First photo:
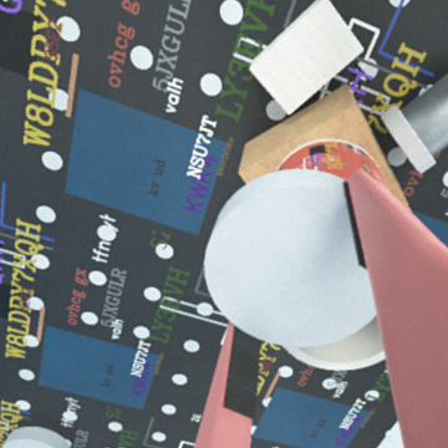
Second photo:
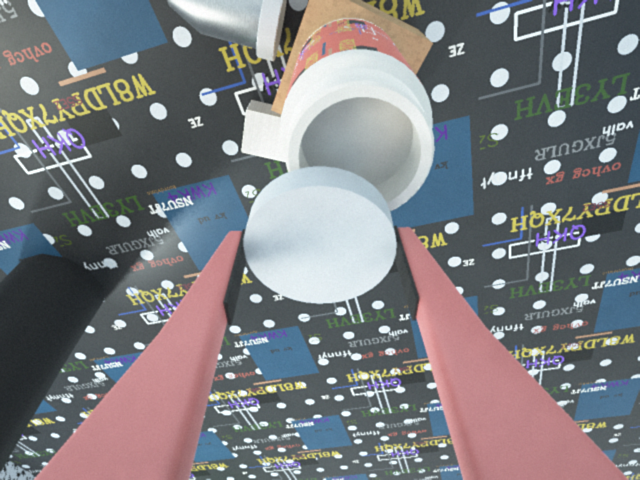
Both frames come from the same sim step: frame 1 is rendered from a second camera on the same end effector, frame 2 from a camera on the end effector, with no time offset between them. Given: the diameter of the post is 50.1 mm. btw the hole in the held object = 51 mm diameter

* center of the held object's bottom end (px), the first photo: (299, 251)
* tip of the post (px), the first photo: (344, 319)
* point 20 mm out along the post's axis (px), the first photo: (350, 361)
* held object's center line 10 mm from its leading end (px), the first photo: (299, 269)
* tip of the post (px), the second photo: (359, 159)
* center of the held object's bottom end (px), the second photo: (320, 229)
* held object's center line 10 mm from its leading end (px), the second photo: (319, 246)
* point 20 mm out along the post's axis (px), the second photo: (363, 188)
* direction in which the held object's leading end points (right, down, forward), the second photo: [0.02, -0.63, 0.78]
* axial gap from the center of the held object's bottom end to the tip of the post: 1.0 mm
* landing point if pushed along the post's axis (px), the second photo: (320, 228)
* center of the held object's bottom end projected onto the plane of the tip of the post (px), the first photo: (299, 250)

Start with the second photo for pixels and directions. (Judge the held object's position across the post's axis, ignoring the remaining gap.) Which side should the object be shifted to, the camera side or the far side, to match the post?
The camera side, 27.7 mm.

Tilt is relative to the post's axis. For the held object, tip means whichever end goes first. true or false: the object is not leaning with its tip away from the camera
true

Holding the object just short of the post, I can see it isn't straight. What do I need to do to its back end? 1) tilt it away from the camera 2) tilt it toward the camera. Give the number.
2

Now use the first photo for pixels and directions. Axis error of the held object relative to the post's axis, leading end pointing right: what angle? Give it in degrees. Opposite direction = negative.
1

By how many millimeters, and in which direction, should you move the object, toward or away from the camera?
28.9 mm away from the camera

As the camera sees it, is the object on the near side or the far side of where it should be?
the near side
